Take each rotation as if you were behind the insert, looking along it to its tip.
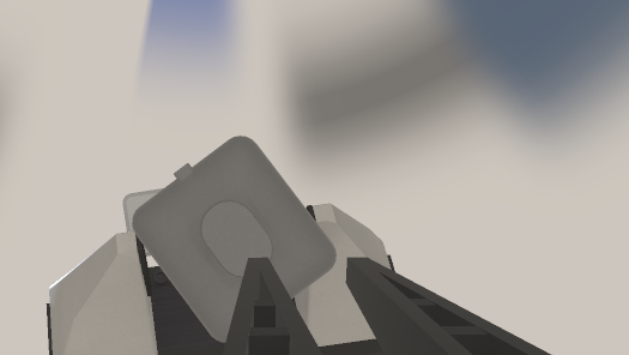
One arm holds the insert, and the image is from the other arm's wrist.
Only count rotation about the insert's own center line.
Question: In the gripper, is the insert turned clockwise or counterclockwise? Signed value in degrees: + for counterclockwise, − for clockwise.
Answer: -29
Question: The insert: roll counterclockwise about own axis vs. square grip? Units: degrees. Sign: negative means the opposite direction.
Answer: -29
